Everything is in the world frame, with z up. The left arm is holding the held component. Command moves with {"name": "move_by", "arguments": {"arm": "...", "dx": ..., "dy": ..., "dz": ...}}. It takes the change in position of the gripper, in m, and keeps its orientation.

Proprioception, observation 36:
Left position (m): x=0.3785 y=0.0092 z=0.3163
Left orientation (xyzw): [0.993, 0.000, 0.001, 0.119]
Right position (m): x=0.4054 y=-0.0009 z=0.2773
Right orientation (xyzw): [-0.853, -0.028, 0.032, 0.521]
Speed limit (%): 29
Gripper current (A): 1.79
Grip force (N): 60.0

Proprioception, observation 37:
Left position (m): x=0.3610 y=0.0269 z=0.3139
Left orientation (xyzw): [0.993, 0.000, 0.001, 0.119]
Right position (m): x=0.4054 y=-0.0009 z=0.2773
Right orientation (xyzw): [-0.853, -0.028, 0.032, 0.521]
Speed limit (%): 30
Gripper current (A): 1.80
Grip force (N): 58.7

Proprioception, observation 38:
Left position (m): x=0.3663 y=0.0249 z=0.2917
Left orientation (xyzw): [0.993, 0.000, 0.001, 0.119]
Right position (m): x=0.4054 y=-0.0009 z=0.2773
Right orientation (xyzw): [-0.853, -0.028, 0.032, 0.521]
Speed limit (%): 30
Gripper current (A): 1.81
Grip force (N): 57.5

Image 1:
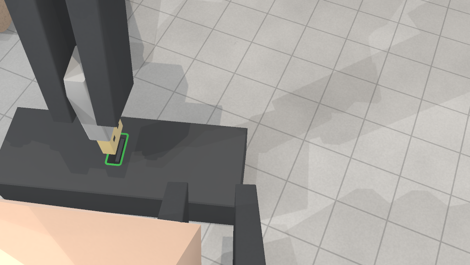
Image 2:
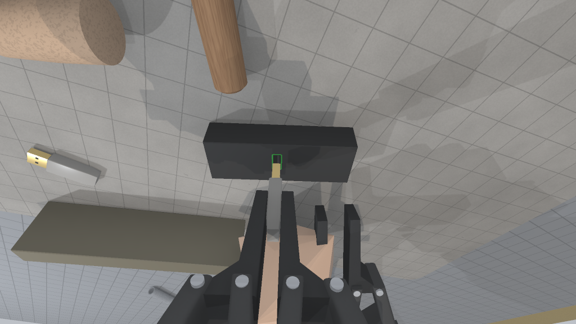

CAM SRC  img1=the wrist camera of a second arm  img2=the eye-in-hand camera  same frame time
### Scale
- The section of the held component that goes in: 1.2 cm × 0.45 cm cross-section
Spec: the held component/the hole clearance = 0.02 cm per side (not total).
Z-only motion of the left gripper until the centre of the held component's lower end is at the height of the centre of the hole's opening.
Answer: {"name": "move_by", "arguments": {"arm": "left", "dx": 0.0000, "dy": 0.0000, "dz": -0.0067}}

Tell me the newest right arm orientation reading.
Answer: [-0.853, -0.028, 0.032, 0.521]

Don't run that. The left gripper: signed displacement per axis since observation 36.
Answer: x=-0.0122 y=0.0157 z=-0.0246
